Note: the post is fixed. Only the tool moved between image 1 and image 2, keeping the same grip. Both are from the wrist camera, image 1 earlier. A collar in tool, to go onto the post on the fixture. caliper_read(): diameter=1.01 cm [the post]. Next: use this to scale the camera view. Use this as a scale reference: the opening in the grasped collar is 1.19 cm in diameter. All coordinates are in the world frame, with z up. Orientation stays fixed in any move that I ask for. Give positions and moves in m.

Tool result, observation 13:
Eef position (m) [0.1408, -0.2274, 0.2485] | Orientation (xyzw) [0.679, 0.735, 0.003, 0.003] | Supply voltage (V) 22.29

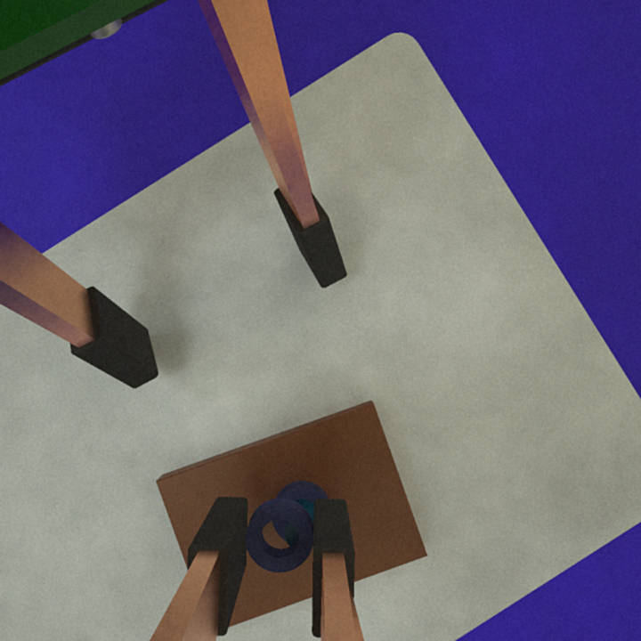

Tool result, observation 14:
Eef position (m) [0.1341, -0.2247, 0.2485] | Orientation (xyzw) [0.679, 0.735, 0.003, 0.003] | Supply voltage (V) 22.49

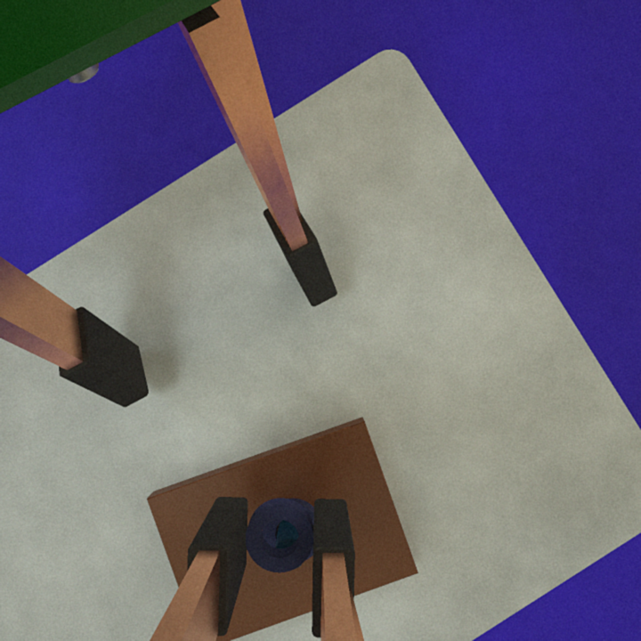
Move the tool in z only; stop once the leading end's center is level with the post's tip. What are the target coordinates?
[0.1341, -0.2247, 0.2484]
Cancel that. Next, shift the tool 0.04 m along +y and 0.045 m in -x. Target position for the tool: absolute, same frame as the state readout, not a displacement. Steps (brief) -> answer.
Now at [0.1341, -0.2247, 0.2485]
Move by [-0.0450, 0.0400, 0.0000]
x: 0.1341 - 0.0450 = 0.0891
y: -0.2247 + 0.0400 = -0.1847
z: 0.2485 + 0.0000 = 0.2485
Answer: [0.0891, -0.1847, 0.2485]
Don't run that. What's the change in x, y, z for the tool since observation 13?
[-0.0067, 0.0027, 0.0000]
